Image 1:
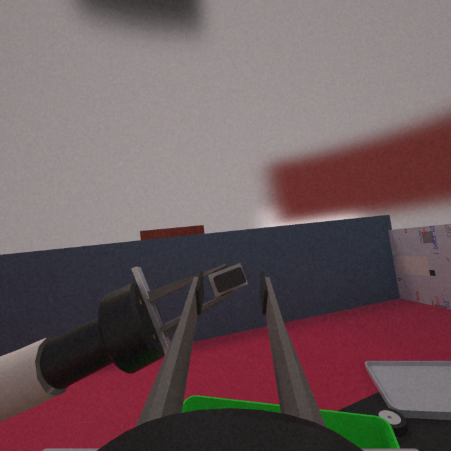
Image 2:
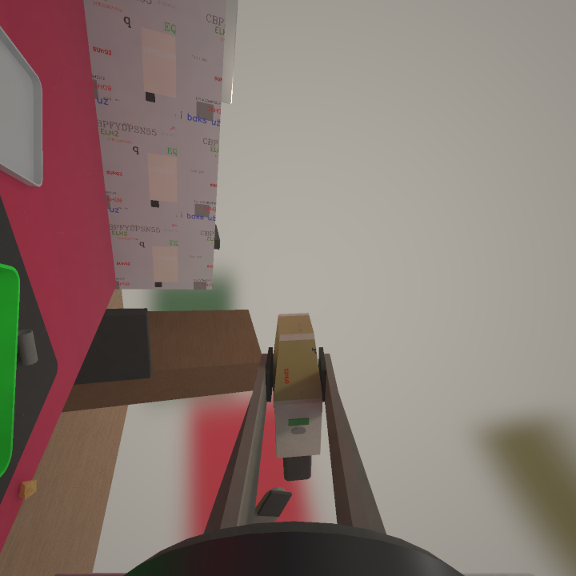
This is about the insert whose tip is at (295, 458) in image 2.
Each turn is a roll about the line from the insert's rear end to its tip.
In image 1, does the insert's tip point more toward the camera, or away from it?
Toward
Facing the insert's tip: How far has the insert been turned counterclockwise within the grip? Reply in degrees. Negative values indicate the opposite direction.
-5.2
